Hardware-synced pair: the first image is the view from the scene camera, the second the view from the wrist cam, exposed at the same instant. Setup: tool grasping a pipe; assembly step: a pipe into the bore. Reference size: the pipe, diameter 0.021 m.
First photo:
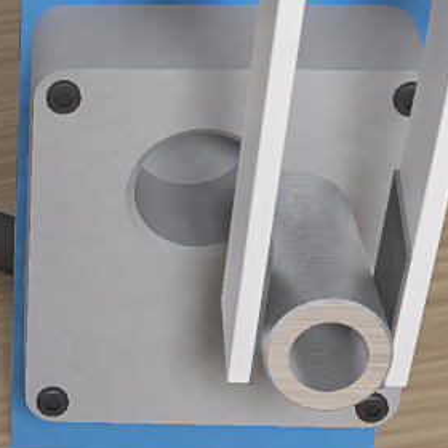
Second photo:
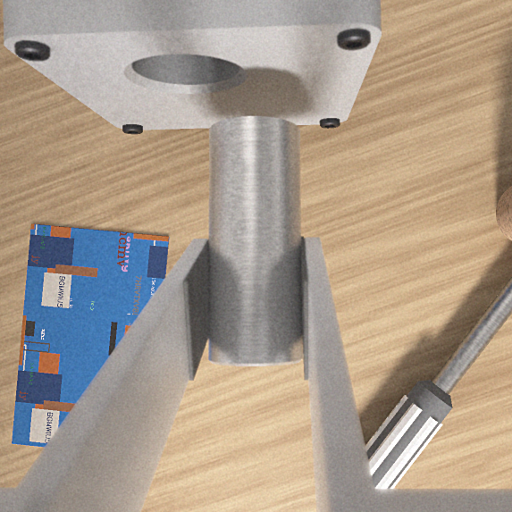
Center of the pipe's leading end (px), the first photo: [294, 223]
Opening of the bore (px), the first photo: [200, 195]
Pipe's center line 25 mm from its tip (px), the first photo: [309, 283]
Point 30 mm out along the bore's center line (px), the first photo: [213, 276]
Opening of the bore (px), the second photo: [186, 76]
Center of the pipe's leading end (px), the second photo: [254, 131]
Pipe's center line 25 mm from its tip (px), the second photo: [255, 238]
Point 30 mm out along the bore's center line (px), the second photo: [189, 203]
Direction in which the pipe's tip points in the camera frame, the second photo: [-0.01, -1.00, 0.09]
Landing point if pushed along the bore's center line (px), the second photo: [253, 71]
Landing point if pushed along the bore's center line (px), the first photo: [286, 187]

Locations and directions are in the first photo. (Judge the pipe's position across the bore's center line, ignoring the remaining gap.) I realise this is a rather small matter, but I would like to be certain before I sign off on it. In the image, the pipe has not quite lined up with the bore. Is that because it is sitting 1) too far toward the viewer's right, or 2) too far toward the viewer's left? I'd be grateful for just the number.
1

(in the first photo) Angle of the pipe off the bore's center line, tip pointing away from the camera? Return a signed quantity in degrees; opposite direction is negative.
5

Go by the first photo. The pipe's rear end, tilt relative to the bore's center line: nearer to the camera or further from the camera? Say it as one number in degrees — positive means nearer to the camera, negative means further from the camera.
5

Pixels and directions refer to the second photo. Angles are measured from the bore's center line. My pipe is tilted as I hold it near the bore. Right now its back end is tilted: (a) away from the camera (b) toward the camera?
b

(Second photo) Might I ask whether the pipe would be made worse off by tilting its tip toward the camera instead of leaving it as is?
No
